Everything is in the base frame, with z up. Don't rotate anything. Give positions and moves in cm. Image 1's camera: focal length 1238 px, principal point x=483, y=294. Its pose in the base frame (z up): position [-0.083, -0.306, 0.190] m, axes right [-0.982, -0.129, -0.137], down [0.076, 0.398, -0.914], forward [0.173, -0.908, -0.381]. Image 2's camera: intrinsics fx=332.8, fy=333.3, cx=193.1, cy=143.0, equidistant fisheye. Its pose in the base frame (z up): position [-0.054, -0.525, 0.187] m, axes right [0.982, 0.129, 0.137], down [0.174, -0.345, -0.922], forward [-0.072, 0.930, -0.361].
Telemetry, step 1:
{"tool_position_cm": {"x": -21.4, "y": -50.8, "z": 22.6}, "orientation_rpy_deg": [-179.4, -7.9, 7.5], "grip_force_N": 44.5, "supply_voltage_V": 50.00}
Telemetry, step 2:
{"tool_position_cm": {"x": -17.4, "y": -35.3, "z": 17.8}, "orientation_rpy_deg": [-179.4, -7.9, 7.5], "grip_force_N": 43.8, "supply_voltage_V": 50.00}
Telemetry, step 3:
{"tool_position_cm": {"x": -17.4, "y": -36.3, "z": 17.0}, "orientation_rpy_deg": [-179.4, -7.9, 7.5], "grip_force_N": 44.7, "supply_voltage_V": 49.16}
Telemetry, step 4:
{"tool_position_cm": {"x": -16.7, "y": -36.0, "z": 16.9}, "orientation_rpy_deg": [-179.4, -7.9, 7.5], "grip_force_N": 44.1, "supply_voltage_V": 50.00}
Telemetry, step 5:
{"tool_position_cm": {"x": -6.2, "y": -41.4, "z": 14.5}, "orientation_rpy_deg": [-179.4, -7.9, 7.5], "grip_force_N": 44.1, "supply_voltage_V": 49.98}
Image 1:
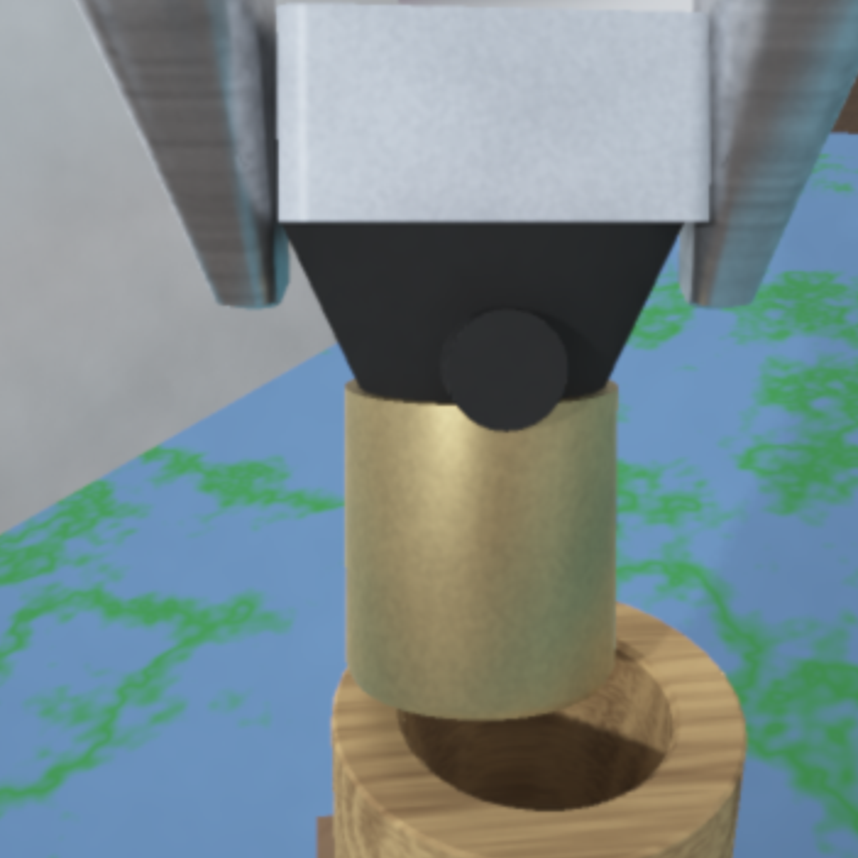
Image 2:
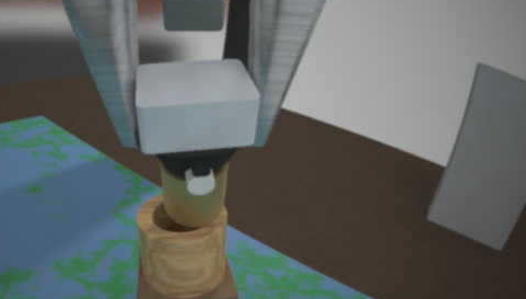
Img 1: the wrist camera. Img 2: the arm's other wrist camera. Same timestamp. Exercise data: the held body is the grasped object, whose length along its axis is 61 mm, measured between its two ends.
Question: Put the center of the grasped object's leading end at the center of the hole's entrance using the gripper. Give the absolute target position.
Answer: {"x": -6.7, "y": -41.5, "z": 14.0}

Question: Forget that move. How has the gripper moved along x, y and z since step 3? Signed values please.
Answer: {"x": 11.2, "y": -5.1, "z": -2.5}

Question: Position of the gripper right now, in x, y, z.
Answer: {"x": -6.2, "y": -41.4, "z": 14.5}

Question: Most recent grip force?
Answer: 44.1 N
